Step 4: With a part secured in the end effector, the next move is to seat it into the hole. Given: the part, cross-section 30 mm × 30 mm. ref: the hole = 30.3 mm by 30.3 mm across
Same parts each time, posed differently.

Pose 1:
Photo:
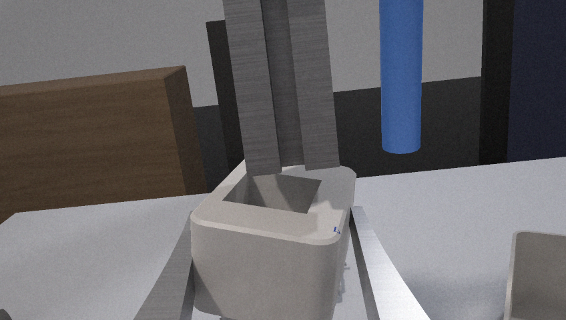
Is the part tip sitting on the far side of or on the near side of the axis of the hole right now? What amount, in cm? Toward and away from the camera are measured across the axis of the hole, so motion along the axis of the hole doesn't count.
near side, 0.4 cm
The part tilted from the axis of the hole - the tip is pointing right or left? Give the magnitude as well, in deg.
right, 10°
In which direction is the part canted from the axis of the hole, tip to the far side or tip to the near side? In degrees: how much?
near side, 8°
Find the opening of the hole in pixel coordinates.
[275, 189]

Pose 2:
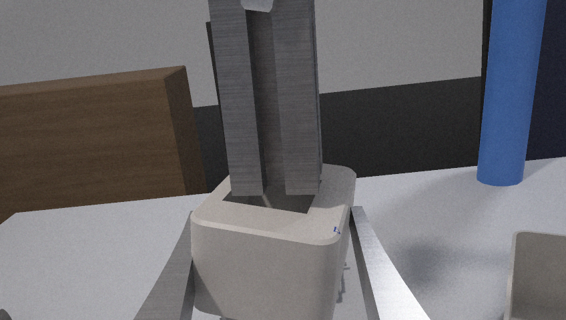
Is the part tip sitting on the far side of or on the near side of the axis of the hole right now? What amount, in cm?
far side, 0.1 cm
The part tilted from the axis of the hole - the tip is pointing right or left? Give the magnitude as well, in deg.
right, 7°
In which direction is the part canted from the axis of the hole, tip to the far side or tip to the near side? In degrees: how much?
near side, 2°
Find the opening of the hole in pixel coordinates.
[275, 189]

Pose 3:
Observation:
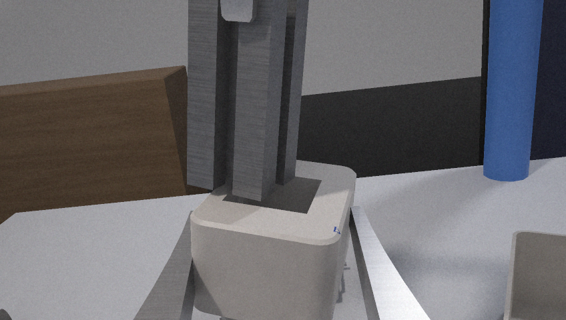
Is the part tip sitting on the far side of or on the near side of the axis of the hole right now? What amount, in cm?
far side, 0.4 cm
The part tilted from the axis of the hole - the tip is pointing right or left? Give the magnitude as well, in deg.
left, 1°
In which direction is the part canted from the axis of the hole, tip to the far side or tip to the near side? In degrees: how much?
near side, 4°
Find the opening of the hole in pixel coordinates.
[275, 189]

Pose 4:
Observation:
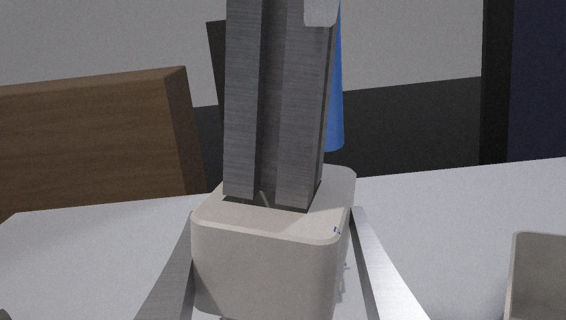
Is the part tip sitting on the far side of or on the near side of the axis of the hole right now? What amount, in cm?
0.0 cm
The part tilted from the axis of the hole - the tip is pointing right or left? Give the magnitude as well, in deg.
left, 1°
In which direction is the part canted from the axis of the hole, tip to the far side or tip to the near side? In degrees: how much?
0°
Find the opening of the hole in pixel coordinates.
[275, 189]

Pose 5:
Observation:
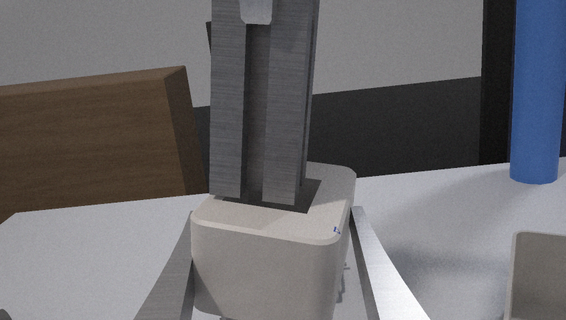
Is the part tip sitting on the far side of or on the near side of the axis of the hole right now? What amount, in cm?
far side, 0.1 cm
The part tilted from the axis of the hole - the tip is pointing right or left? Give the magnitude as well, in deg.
left, 1°
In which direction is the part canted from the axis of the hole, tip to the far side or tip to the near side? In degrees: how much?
near side, 3°
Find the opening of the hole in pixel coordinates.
[275, 189]

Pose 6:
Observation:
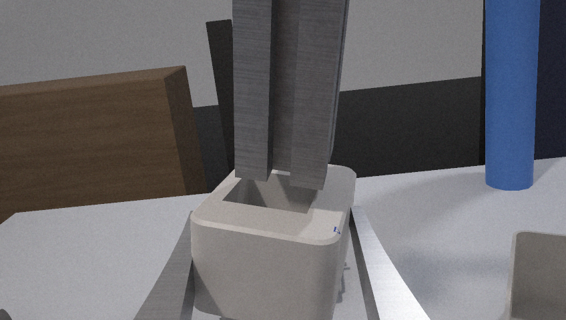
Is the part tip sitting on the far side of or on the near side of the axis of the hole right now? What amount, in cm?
near side, 0.1 cm
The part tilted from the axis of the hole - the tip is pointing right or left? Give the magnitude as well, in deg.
0°
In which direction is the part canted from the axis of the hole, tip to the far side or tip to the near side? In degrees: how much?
far side, 10°
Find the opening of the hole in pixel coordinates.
[275, 189]

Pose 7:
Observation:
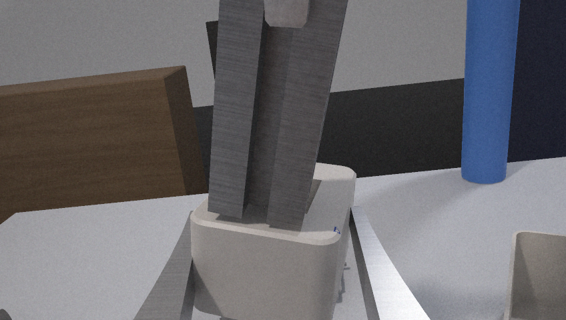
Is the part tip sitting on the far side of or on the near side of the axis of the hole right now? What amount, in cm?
near side, 1.4 cm
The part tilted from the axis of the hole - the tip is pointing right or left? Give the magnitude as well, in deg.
left, 5°
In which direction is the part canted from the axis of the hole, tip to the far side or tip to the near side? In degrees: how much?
far side, 10°
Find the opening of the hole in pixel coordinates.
[275, 189]

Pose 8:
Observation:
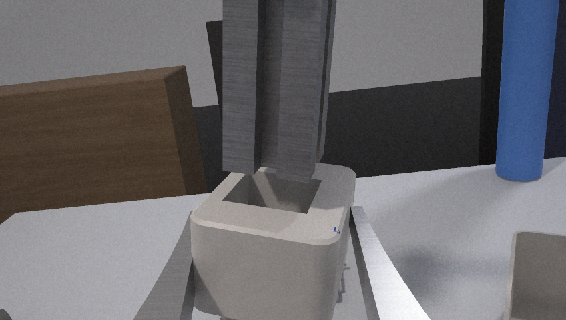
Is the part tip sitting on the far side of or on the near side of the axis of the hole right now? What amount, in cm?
0.0 cm
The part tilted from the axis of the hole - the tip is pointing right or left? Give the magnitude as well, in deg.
0°
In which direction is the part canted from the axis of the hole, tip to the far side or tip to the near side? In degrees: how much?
0°
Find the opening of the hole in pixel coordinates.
[275, 189]
